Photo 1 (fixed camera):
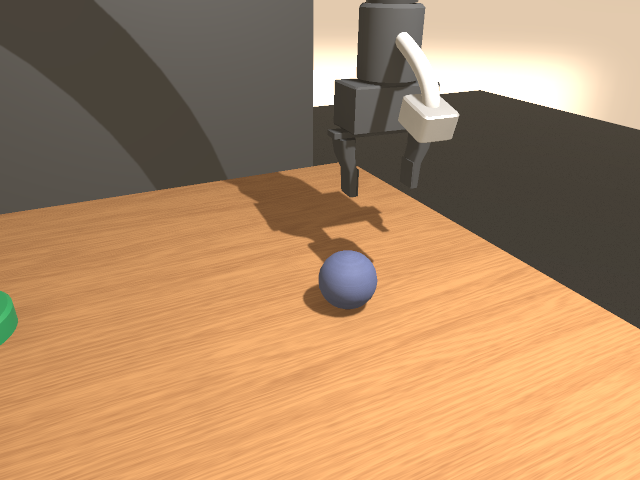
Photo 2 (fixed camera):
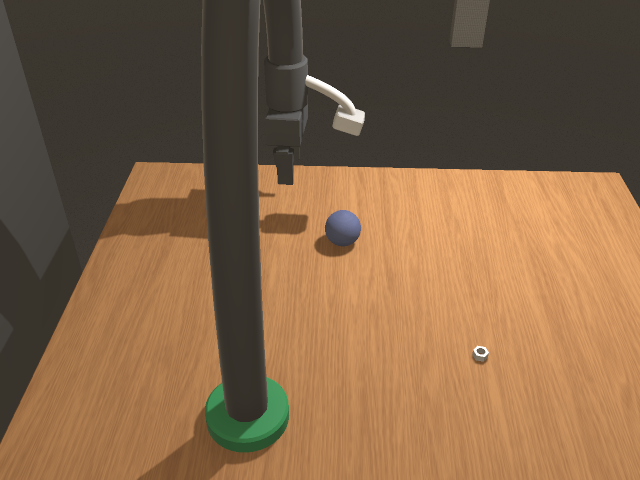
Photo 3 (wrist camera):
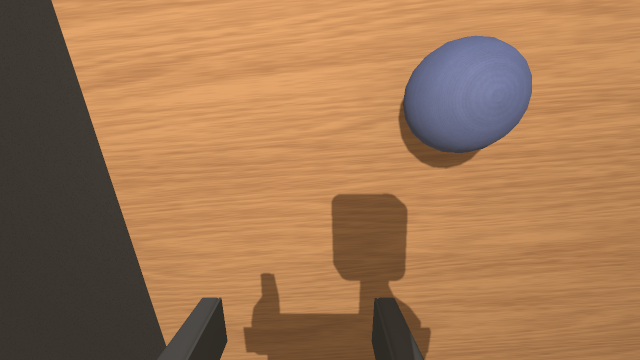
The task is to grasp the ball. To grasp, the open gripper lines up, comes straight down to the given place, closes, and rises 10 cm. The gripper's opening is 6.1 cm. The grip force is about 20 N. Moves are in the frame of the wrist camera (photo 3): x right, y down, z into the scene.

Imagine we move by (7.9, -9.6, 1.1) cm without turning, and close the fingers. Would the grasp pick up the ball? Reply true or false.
true

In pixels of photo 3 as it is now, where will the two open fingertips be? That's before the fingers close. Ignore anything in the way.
(405, 96) and (540, 95)
